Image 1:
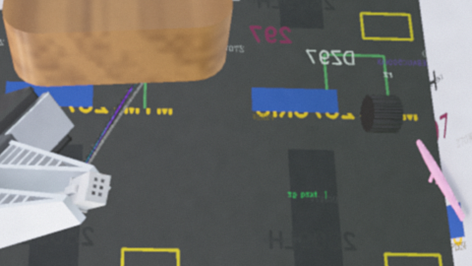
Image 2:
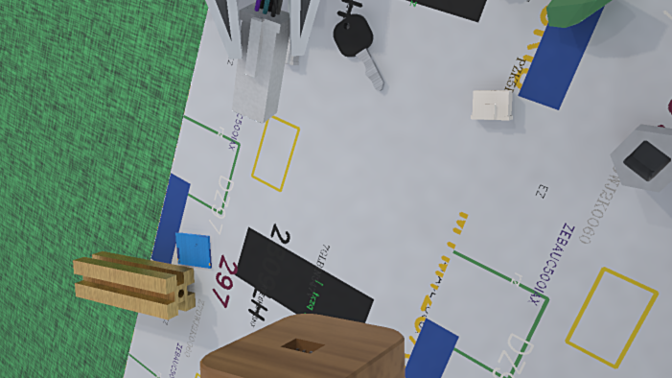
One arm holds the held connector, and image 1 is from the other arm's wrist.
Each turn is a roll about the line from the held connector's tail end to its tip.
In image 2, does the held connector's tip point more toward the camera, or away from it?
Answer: Away

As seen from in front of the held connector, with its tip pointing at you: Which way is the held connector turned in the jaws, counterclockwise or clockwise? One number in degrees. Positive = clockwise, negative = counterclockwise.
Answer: -31.6

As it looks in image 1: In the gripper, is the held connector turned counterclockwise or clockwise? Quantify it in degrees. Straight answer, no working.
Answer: Counterclockwise, 31.6 degrees
